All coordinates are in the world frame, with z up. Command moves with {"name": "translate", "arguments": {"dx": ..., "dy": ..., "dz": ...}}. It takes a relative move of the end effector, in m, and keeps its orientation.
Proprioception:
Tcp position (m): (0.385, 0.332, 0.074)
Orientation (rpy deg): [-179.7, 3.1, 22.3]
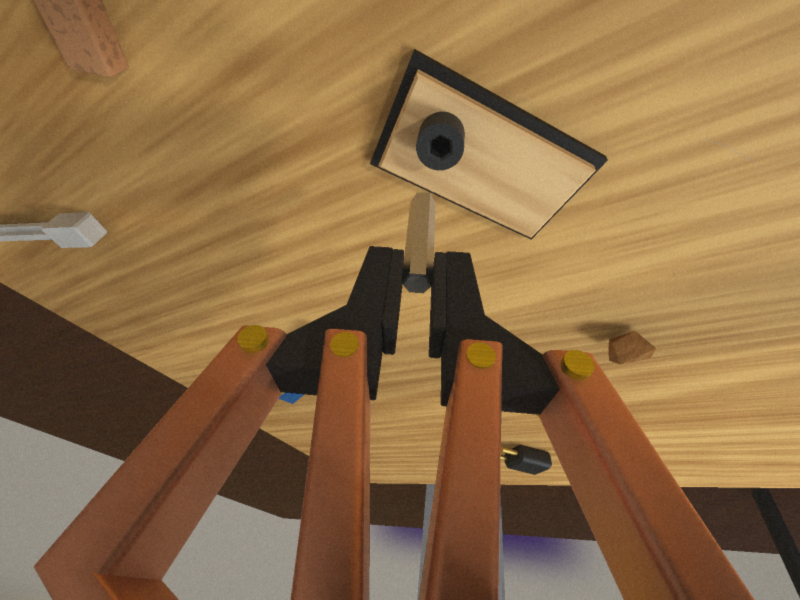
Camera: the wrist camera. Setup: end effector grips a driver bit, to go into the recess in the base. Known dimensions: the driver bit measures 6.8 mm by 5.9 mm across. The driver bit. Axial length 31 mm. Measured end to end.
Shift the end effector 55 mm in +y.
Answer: {"name": "translate", "arguments": {"dx": 0.000, "dy": 0.055, "dz": 0.000}}
